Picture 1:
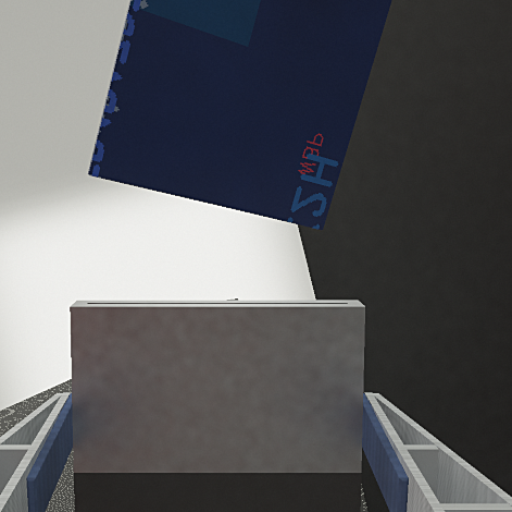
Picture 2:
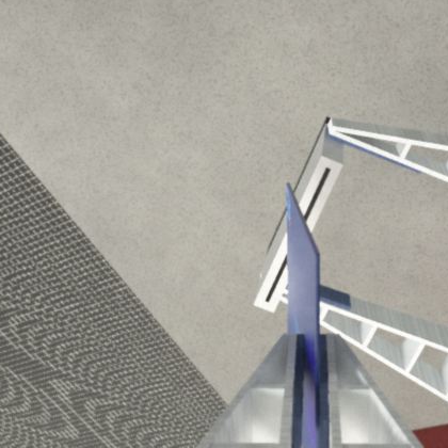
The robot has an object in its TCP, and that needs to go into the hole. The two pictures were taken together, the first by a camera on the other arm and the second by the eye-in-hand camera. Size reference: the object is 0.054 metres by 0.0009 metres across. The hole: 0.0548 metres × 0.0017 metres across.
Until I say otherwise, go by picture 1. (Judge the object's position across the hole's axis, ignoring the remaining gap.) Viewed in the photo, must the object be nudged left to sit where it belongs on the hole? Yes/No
No

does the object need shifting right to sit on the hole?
yes

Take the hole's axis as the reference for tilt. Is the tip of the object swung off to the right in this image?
No.

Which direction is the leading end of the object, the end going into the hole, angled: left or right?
left

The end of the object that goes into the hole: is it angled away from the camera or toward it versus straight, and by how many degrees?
Away from the camera, 3°

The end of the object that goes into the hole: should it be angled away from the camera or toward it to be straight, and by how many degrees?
Toward the camera, 3°

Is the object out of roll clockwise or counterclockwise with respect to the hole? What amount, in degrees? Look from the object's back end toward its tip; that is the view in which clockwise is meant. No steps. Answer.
23 degrees counterclockwise

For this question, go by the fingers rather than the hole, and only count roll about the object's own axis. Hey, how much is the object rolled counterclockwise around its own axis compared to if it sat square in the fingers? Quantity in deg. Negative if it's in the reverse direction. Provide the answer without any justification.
+1

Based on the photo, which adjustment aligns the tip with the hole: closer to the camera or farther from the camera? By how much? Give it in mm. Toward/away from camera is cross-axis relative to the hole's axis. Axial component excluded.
0.5 mm closer
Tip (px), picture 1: (213,204)
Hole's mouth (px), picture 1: (217,303)
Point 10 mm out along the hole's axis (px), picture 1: (217,255)
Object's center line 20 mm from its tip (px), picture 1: (239,109)
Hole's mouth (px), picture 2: (296,237)
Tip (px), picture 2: (288,269)
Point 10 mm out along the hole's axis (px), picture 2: (293,251)
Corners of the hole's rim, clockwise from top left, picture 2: (325,168), (330,170), (269,301), (265,299)
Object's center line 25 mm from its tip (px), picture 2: (294,294)
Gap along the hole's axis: 20.6 mm
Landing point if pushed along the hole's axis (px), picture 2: (294,239)
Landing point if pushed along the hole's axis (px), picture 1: (213,302)

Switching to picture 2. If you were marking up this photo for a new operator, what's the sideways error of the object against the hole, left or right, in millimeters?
Left, 0.7 mm
